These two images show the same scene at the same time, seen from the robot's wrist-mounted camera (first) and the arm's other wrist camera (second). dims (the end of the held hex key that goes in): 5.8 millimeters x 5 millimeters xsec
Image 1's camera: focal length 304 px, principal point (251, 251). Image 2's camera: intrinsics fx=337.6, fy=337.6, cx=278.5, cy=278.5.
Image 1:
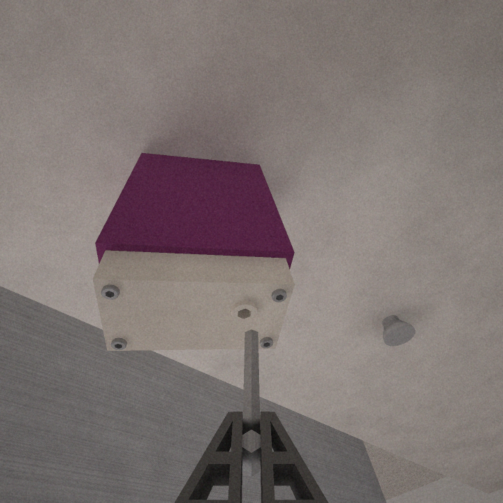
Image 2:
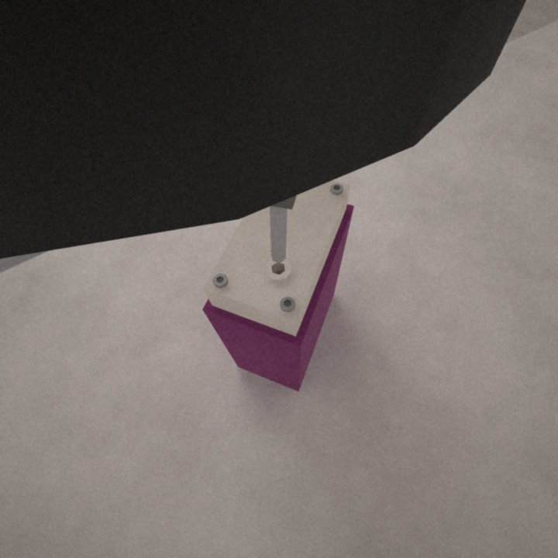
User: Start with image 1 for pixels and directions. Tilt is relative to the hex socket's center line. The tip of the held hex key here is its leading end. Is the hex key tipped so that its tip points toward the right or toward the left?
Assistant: Its tip points toward the right.

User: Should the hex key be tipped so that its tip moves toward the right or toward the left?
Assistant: Its tip should move toward the left.

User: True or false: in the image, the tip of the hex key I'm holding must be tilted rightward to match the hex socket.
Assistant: False

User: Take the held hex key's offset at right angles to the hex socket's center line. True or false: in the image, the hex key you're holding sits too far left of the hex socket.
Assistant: False

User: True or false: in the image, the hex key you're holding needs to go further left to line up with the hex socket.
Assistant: True

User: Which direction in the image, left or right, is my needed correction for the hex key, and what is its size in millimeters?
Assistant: Left, 1.6 mm

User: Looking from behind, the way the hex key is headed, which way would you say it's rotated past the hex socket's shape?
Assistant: Counterclockwise.

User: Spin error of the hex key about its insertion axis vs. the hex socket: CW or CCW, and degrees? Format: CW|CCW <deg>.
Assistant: CCW 8

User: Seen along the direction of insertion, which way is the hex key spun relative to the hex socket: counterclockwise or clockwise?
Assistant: It's spun counterclockwise.

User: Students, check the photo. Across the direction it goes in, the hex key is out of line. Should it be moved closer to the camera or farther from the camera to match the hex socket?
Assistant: Farther

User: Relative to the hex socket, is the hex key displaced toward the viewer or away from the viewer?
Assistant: Toward the viewer

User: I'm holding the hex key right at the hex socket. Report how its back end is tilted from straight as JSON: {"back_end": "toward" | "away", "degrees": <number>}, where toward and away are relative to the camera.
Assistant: {"back_end": "toward", "degrees": 2}

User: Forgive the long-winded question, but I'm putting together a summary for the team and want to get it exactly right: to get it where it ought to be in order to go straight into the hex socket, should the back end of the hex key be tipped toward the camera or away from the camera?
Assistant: Away
